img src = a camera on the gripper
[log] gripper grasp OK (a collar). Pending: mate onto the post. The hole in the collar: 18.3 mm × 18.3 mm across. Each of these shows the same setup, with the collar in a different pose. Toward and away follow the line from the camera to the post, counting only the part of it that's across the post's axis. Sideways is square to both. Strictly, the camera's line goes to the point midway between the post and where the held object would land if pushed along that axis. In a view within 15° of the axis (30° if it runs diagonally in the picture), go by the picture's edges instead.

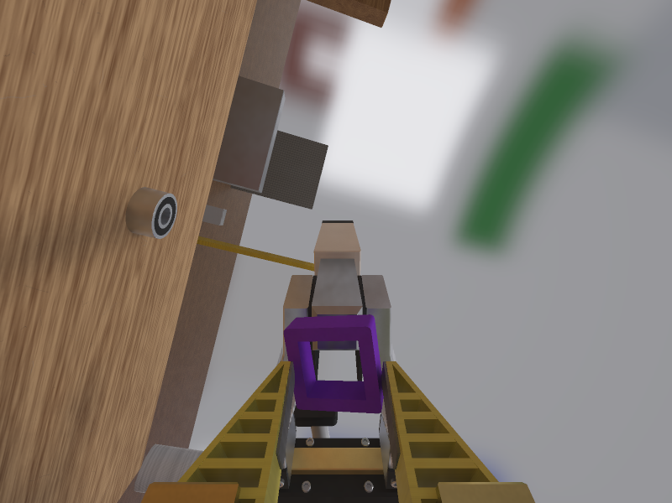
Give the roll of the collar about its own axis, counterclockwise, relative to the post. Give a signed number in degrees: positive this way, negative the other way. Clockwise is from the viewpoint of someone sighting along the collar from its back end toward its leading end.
9.0
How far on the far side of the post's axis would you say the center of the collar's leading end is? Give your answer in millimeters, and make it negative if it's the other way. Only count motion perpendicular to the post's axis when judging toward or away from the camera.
4.7
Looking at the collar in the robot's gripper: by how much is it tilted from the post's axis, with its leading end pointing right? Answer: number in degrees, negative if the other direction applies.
13.9
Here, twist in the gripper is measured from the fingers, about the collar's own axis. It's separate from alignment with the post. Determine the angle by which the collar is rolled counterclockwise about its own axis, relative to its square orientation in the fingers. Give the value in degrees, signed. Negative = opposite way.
8.4
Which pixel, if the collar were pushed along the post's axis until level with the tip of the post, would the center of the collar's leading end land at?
(338,344)

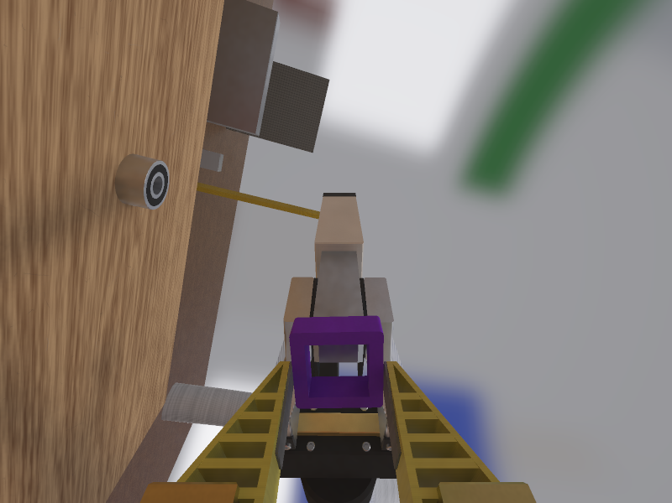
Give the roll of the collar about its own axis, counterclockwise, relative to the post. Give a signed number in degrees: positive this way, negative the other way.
2.2
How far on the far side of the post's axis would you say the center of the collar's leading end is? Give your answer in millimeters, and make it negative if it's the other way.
-1.8
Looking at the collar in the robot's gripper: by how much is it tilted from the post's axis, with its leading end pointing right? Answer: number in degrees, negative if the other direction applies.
0.7
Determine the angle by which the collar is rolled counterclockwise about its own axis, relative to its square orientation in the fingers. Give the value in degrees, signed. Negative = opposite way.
2.1
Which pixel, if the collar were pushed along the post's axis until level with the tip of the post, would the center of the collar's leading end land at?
(338,344)

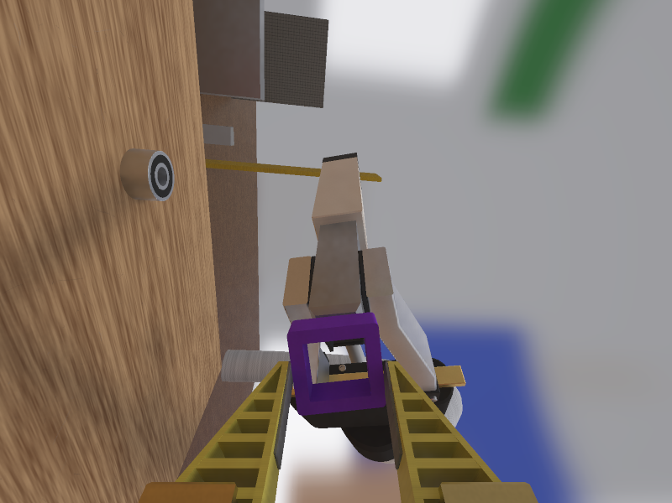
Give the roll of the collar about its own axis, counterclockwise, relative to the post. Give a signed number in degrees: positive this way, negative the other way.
-3.1
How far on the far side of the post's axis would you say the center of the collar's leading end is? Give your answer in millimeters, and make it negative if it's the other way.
5.0
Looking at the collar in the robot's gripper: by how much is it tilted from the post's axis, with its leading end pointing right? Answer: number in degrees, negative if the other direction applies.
-1.0
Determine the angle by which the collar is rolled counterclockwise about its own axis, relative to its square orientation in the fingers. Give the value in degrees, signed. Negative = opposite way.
6.3
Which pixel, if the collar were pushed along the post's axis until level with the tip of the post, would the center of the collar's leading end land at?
(337,336)

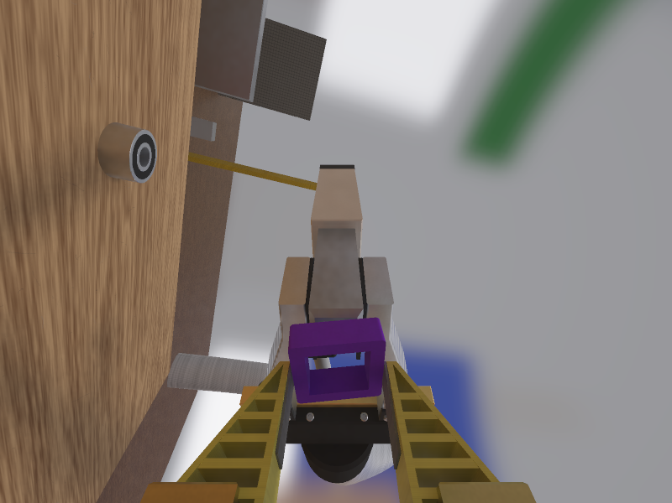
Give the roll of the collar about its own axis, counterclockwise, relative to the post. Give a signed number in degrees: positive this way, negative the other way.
1.6
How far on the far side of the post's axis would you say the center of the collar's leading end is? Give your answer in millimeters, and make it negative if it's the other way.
3.7
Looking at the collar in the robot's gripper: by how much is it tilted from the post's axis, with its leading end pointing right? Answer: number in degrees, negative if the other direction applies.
-4.8
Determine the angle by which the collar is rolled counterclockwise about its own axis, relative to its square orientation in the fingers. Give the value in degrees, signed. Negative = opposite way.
1.6
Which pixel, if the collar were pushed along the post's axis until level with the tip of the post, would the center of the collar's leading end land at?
(336,339)

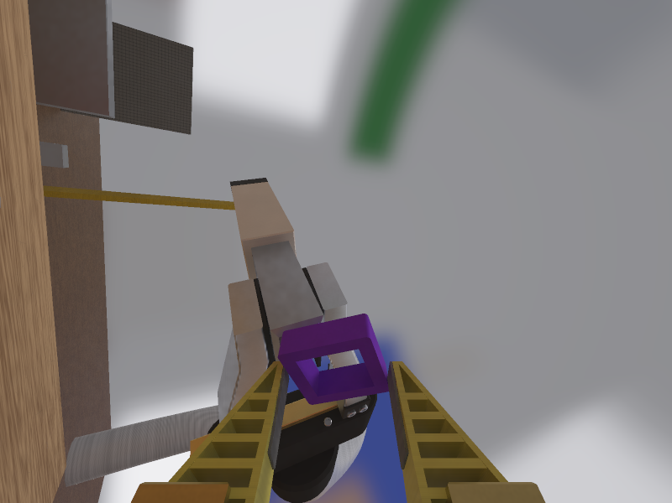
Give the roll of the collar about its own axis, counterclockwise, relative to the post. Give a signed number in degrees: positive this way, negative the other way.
17.5
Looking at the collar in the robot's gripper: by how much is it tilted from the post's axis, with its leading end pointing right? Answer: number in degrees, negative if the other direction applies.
21.1
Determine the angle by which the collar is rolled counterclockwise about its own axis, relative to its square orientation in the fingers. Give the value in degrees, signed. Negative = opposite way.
17.5
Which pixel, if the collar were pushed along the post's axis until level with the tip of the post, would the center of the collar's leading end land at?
(330,335)

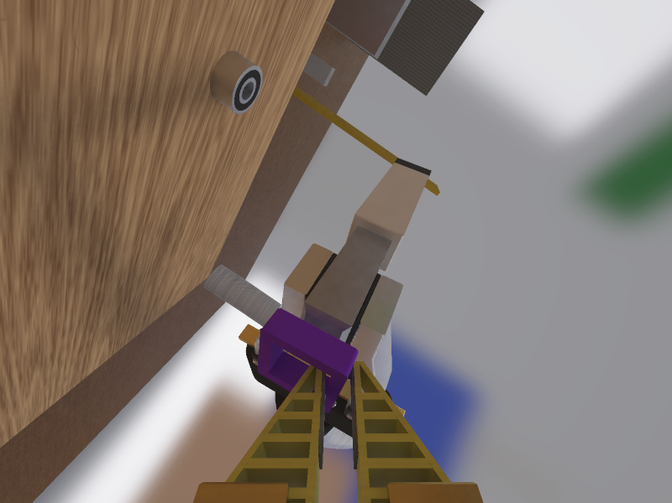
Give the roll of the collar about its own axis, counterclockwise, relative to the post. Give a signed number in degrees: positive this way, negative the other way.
0.0
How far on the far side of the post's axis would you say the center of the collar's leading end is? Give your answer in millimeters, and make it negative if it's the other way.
0.2
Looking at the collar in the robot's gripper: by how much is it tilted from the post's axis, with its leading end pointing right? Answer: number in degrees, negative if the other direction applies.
0.4
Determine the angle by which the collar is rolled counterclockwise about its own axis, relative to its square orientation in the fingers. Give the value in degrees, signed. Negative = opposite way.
-13.7
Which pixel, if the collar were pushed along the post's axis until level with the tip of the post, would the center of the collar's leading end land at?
(320,333)

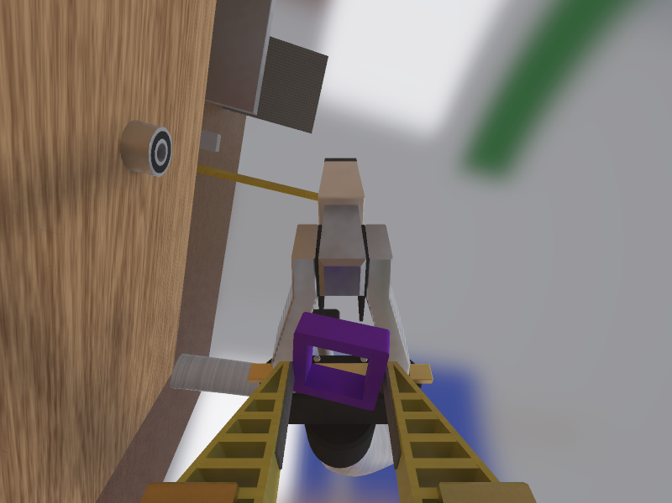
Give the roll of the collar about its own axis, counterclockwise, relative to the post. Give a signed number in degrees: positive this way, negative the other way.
-5.9
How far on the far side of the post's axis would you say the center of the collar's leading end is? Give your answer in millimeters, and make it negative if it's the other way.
10.8
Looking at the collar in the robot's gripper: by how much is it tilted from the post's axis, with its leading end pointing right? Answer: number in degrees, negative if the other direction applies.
10.5
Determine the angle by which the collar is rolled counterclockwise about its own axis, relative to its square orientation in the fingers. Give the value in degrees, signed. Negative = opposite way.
-6.0
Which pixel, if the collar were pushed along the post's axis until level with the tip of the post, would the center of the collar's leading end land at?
(340,303)

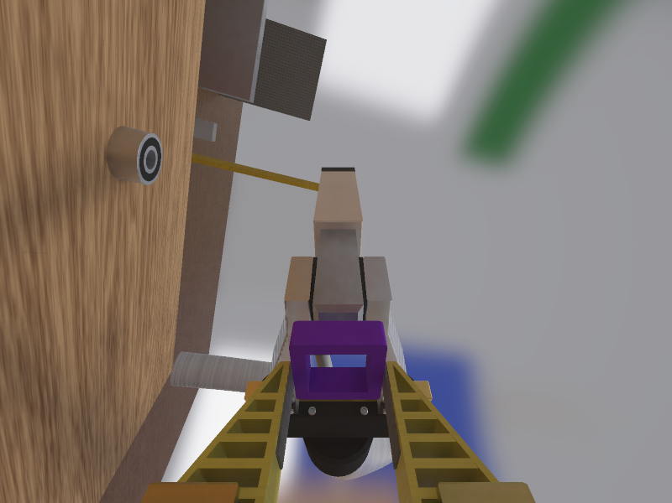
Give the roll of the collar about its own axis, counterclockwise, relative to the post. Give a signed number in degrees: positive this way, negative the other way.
0.0
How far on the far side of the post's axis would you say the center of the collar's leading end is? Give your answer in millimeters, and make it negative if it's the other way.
0.0
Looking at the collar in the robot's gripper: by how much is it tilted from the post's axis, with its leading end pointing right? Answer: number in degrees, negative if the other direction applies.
0.0
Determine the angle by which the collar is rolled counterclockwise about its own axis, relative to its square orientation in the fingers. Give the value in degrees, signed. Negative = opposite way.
0.0
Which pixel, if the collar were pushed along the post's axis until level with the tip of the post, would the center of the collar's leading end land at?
(338,326)
